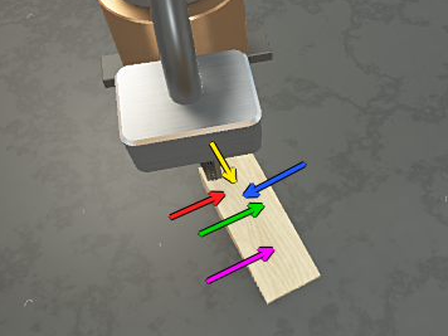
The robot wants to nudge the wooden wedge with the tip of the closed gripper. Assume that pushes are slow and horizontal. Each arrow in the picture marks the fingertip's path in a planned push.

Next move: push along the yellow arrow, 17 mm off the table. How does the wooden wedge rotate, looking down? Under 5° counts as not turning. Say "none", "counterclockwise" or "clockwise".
none
